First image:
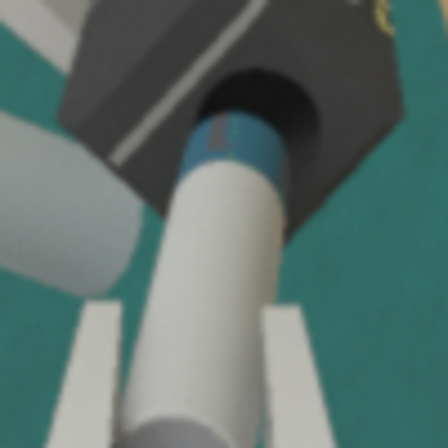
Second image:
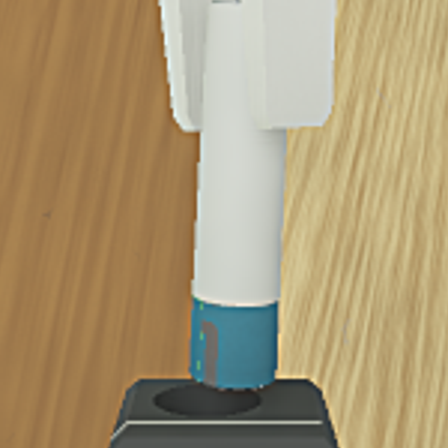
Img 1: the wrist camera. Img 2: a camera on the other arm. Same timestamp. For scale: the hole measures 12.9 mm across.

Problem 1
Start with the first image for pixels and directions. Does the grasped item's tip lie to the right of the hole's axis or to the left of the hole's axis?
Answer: left
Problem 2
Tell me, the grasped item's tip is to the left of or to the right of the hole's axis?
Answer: left
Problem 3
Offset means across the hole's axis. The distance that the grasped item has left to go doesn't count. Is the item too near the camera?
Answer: No
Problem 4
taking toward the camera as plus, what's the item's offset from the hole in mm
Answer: -2 mm
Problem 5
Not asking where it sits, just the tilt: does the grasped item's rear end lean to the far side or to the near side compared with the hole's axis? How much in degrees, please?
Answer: 1° to the far side
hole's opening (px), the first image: (258, 130)
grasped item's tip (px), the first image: (237, 164)
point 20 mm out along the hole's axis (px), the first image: (255, 244)
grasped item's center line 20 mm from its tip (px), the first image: (214, 284)
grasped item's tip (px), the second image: (232, 376)
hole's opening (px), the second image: (207, 399)
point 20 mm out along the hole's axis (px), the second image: (208, 224)
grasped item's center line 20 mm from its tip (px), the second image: (240, 203)
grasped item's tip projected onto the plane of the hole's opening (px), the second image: (232, 400)
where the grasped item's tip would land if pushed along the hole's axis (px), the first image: (238, 150)
